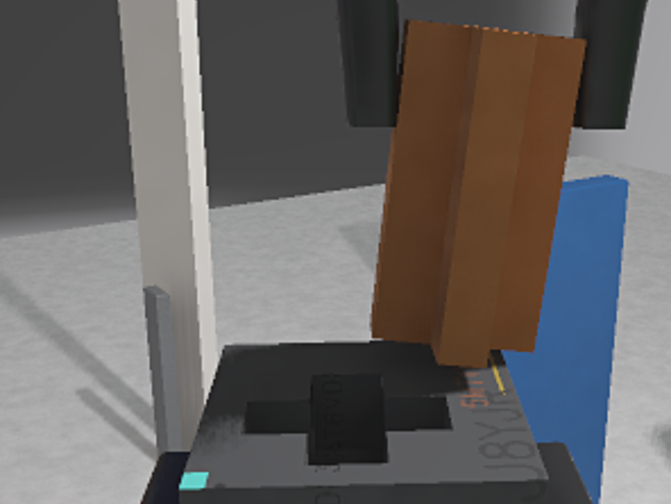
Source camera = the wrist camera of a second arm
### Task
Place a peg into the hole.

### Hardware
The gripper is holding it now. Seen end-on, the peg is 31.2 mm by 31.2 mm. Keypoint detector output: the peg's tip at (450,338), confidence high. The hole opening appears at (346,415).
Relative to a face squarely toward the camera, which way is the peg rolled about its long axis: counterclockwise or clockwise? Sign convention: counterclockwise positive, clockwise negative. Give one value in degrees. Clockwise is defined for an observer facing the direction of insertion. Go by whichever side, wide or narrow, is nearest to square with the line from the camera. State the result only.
10
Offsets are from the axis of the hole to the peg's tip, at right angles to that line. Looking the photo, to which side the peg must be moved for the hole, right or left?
Left
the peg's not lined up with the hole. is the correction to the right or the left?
to the left
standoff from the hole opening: 4.0 mm
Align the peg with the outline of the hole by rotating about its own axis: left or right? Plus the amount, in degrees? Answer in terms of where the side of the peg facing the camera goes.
2 degrees left
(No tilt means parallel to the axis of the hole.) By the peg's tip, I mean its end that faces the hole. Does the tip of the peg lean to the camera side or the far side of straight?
It leans to the camera side, by 3°.
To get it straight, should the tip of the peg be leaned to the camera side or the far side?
Lean it 3° to the far side.
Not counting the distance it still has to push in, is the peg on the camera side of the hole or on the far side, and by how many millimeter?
On the far side, 25.7 mm.
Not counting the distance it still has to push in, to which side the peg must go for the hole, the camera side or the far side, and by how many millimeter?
To the camera side, 25.7 mm.
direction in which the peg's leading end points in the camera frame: [-0.11, 0.94, 0.31]
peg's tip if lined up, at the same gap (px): (346,394)
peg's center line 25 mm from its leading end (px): (468,212)
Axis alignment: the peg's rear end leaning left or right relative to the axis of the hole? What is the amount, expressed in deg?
7 degrees right
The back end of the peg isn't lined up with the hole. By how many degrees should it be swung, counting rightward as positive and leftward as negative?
-7°
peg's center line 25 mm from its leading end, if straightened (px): (451,213)
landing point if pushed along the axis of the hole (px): (450,357)
